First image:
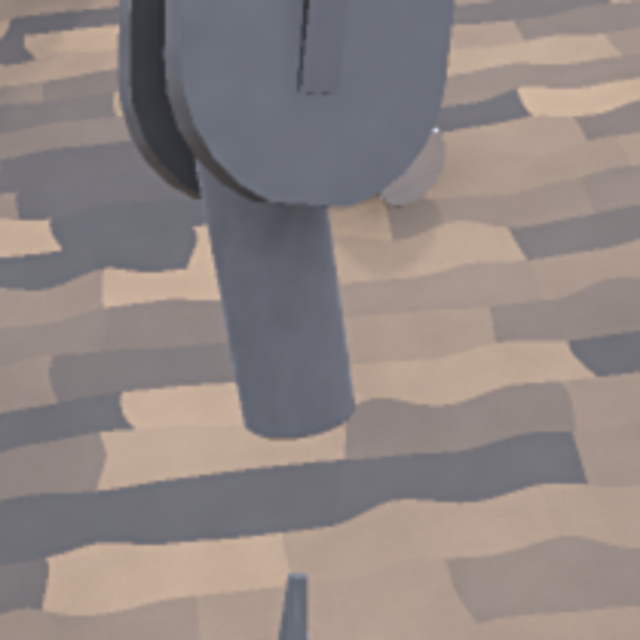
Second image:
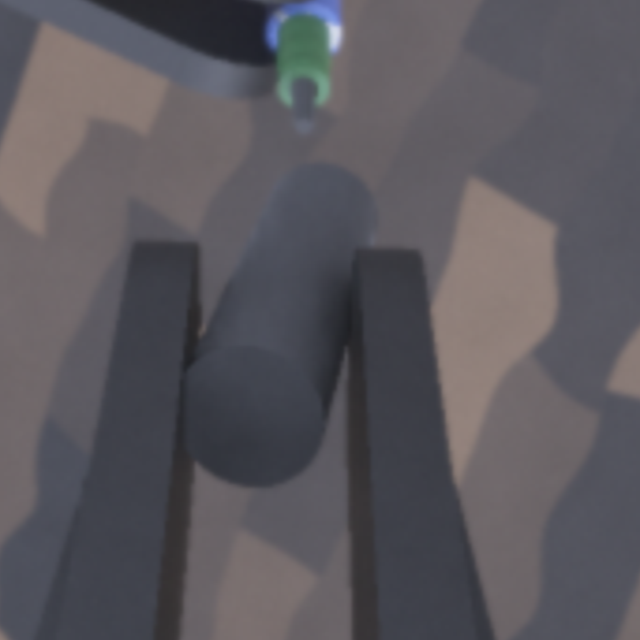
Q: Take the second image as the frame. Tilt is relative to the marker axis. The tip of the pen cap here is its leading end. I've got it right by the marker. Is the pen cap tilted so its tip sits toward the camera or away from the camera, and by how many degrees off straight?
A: Tip away from the camera, 17°
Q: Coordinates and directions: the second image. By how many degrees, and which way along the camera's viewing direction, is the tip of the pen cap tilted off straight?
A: 17° away from the camera
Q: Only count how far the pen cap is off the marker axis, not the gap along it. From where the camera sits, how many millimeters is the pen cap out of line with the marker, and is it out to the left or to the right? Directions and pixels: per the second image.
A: 1.7 mm, to the right
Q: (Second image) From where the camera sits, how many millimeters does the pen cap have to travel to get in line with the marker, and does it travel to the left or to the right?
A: 1.7 mm, to the left
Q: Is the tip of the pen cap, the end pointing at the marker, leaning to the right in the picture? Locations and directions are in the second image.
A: Yes
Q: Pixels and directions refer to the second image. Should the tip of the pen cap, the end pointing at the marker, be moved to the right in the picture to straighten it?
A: No
